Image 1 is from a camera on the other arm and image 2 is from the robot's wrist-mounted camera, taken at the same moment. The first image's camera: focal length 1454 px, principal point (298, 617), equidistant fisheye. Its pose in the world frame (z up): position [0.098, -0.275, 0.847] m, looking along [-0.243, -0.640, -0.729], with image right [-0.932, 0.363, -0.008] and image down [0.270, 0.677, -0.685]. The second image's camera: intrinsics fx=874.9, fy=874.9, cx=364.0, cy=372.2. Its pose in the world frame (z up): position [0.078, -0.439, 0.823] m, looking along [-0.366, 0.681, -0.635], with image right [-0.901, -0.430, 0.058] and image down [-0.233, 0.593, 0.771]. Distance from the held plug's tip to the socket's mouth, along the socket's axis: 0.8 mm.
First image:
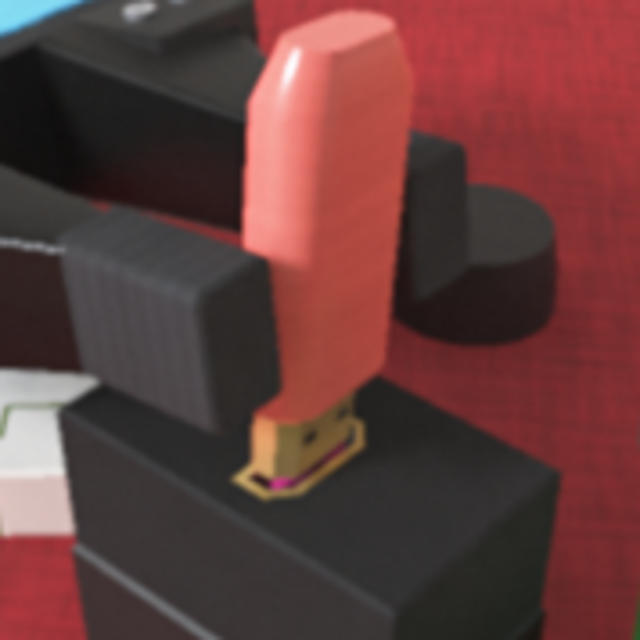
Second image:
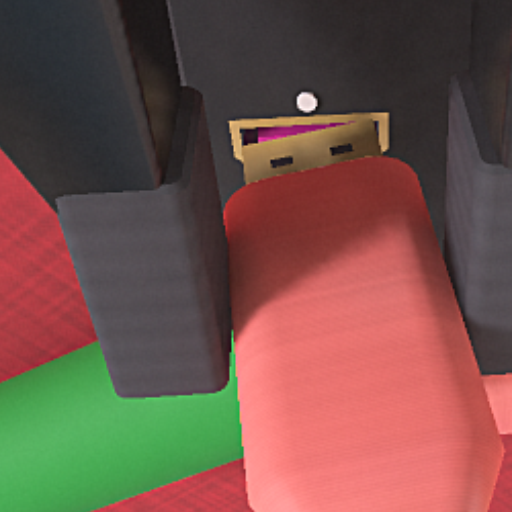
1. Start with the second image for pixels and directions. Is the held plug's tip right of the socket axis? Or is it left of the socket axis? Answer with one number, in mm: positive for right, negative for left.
0

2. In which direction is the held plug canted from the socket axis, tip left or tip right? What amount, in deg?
5.8 degrees left

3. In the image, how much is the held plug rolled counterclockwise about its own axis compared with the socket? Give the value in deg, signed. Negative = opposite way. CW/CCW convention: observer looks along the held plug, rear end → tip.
6.1

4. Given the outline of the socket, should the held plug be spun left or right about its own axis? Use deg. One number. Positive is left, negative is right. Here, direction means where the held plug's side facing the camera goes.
-6.1

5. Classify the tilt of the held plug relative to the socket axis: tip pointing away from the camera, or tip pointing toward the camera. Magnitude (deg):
0.4 degrees away
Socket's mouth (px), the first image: (308, 455)
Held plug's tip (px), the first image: (307, 449)
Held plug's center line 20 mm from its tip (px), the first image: (319, 290)
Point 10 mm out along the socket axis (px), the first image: (307, 383)
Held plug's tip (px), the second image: (310, 148)
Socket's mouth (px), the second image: (310, 144)
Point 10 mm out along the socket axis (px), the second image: (312, 205)
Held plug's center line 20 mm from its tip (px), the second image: (336, 278)
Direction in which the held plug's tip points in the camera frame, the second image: [-0.16, -0.76, 0.63]
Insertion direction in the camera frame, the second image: [-0.06, -0.77, 0.63]
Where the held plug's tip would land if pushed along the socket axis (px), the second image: (310, 143)
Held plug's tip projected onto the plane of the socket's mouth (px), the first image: (307, 455)
